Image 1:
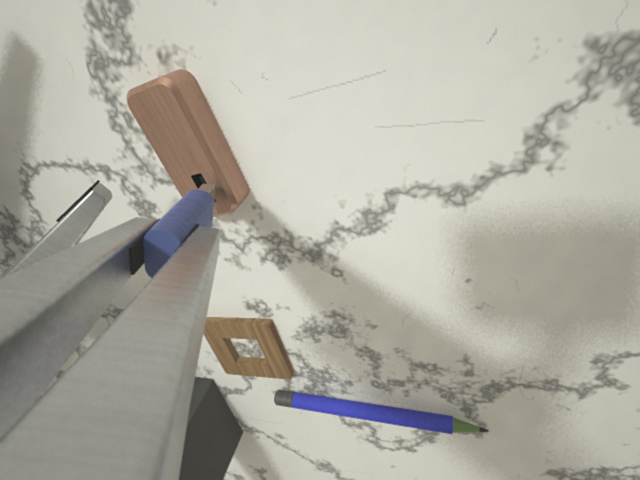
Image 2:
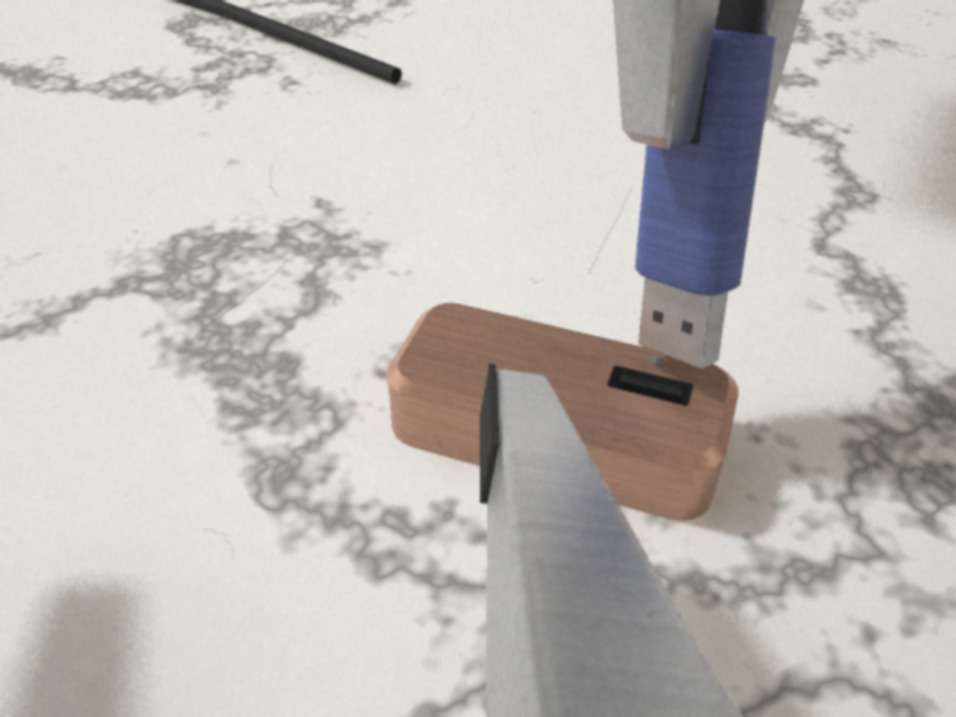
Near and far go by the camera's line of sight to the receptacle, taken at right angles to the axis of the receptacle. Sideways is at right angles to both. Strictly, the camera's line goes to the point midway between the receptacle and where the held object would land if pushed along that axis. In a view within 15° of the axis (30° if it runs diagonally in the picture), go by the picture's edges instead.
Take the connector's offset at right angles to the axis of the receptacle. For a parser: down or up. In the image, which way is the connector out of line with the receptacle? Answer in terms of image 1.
down
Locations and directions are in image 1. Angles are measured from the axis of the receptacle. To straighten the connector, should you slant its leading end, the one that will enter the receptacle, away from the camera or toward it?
toward
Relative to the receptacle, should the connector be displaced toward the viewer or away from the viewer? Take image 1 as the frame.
Away from the viewer
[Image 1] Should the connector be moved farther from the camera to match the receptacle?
Yes
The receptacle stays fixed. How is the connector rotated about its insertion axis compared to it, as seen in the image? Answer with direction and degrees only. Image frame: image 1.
clockwise 28 degrees
